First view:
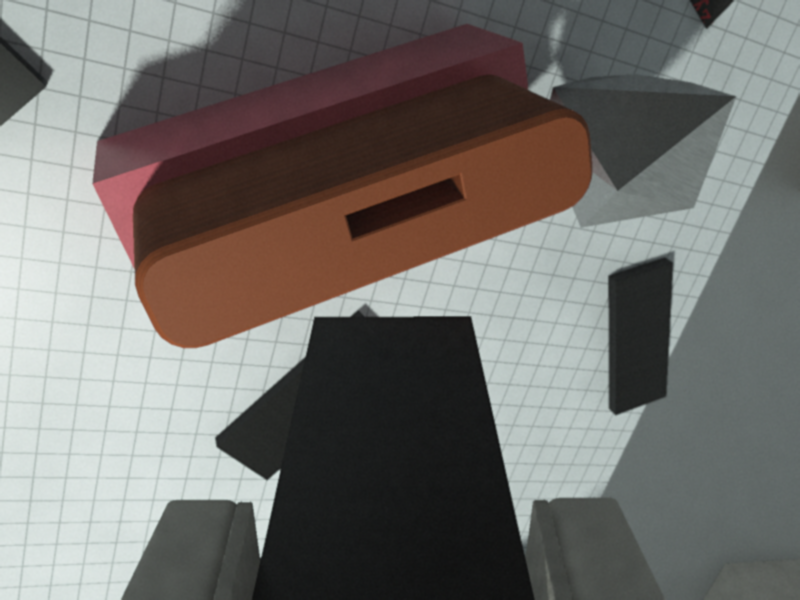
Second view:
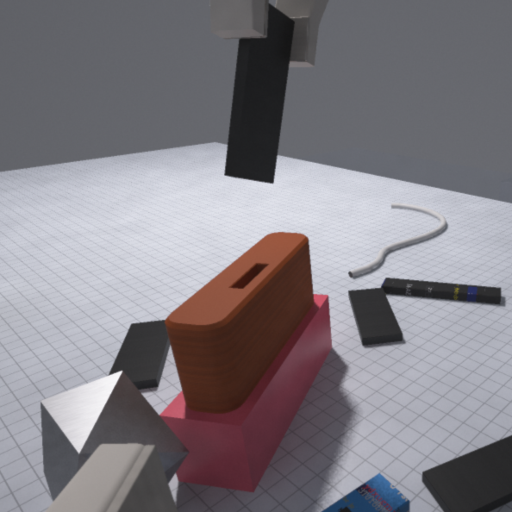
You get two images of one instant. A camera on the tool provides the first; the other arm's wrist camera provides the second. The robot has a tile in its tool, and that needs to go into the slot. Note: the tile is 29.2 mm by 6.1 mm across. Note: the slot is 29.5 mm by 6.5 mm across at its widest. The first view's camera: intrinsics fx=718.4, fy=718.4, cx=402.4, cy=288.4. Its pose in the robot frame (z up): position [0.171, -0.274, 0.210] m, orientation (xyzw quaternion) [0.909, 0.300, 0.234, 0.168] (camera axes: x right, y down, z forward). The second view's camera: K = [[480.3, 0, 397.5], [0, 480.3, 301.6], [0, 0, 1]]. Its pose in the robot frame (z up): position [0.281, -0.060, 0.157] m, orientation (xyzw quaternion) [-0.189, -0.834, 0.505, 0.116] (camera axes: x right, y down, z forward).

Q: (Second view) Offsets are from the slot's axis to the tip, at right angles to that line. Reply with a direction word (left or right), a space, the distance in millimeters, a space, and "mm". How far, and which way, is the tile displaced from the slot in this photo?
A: right 6.5 mm

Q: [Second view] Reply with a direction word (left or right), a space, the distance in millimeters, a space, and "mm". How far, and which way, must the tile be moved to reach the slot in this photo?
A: left 6.5 mm

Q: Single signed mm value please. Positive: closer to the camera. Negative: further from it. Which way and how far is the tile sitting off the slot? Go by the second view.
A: -17.6

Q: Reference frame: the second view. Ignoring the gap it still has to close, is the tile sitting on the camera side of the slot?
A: No

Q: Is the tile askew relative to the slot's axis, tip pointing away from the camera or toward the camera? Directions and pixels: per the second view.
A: toward

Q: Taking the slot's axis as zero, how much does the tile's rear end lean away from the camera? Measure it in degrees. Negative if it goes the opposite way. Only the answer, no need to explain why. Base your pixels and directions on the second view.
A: +12

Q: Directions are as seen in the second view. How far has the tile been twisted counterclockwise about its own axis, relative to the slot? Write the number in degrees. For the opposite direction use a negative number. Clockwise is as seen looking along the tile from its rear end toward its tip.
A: -14

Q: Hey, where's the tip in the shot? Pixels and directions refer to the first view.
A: (392, 330)

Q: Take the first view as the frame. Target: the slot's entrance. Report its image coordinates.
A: (407, 207)

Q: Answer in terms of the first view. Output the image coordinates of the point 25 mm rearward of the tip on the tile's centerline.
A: (393, 405)

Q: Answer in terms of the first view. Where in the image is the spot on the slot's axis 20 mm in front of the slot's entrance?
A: (437, 239)

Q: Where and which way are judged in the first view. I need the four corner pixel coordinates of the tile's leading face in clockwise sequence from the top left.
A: (314, 315), (471, 315), (469, 344), (315, 344)

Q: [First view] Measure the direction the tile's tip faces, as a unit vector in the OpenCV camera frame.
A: [-0.01, -0.41, 0.91]

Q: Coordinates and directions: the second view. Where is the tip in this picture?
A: (250, 180)

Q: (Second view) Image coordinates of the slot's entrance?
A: (250, 275)

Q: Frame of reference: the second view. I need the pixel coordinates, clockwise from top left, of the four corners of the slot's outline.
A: (229, 287), (256, 263), (268, 264), (242, 288)

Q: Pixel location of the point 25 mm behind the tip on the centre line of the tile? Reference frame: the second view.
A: (256, 126)

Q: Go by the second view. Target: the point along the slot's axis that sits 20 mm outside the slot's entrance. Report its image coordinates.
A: (244, 236)

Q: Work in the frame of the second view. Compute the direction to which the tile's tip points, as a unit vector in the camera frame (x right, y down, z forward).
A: [-0.19, 0.96, 0.21]

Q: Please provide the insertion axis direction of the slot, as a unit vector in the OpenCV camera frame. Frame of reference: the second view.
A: [0.00, 0.89, 0.46]

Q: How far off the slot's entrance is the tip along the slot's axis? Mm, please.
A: 42.4 mm

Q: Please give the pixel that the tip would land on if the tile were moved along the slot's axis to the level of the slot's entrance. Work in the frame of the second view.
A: (261, 260)

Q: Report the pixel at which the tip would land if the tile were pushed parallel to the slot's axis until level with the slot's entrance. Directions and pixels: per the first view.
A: (336, 241)
